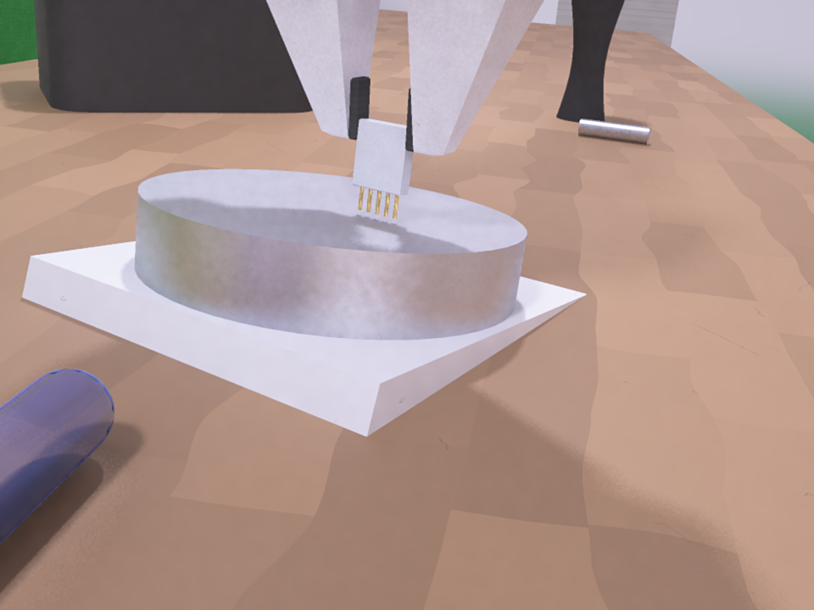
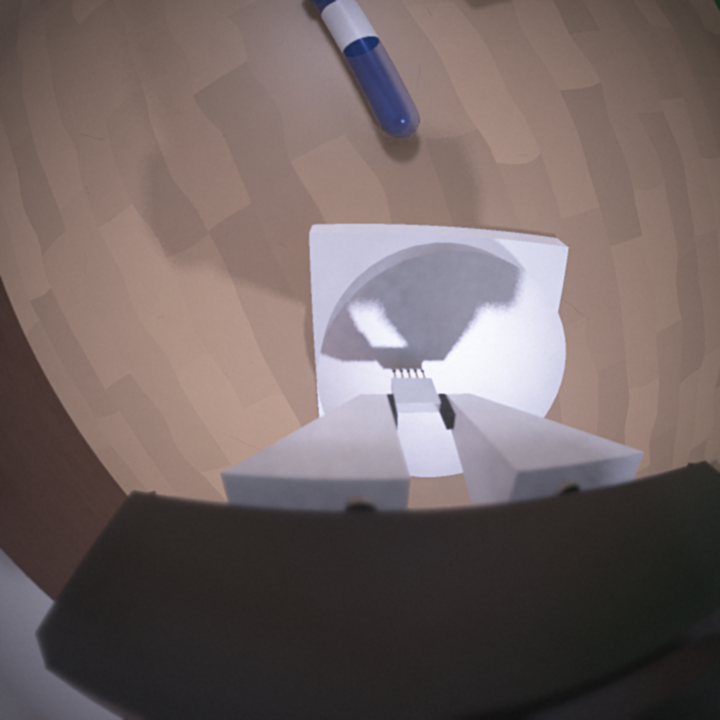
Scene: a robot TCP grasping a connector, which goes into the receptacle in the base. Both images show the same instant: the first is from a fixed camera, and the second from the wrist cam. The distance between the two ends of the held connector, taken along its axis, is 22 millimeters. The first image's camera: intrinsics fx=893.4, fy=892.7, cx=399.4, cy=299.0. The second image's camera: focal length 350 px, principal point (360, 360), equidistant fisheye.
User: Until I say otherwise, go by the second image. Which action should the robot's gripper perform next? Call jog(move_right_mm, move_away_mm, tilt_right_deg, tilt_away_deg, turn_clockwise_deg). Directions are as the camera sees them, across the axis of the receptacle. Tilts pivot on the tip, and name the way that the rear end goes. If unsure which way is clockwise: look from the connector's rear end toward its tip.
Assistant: jog(0.0, 0.0, 0, 0, 0)

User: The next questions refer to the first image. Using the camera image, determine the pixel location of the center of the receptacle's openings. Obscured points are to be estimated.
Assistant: (376, 219)

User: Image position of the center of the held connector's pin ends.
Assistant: (376, 214)

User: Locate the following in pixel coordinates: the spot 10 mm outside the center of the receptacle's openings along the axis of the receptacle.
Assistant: (381, 177)

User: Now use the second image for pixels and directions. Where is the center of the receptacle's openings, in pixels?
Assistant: (408, 371)

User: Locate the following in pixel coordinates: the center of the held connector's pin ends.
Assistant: (408, 373)

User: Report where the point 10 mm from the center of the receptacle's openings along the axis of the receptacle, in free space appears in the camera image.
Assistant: (412, 386)

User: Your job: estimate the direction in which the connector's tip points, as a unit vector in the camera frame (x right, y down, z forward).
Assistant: [0.00, -0.45, 0.89]

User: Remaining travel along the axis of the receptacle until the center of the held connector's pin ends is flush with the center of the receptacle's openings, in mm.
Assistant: 1 mm

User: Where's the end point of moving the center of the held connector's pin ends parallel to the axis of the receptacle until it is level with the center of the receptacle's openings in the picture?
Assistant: (408, 371)

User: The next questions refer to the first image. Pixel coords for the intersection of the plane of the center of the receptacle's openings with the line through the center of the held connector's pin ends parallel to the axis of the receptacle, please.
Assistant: (376, 219)
